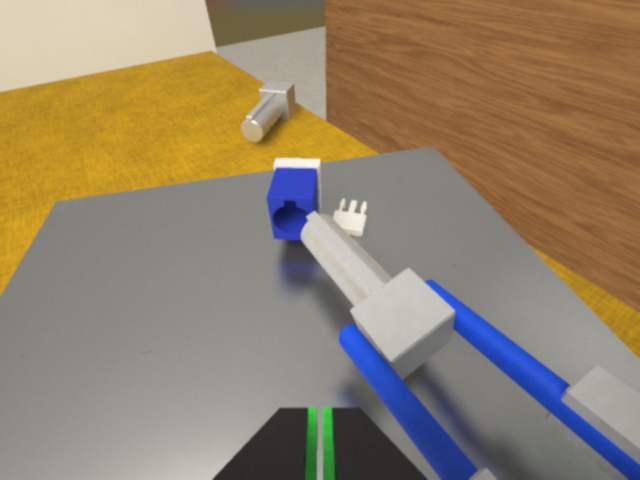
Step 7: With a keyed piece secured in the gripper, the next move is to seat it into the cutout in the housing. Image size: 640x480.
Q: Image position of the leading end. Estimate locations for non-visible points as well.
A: (317, 229)
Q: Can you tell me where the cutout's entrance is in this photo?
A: (291, 220)
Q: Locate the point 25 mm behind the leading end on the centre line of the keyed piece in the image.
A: (334, 249)
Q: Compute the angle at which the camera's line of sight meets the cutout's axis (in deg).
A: 43
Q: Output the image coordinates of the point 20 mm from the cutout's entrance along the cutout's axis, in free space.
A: (288, 238)
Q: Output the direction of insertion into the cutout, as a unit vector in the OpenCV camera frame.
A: [0.07, -0.72, 0.69]
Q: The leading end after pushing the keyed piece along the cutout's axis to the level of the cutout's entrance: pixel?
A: (317, 222)
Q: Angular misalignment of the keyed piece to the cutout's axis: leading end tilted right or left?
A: Left
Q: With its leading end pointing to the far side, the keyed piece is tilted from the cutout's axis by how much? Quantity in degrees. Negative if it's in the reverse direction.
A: 10
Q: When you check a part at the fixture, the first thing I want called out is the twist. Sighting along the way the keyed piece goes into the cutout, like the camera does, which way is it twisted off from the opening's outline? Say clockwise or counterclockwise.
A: counterclockwise
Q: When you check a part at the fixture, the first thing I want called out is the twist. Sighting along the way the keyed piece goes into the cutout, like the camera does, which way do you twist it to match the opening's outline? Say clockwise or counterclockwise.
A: clockwise
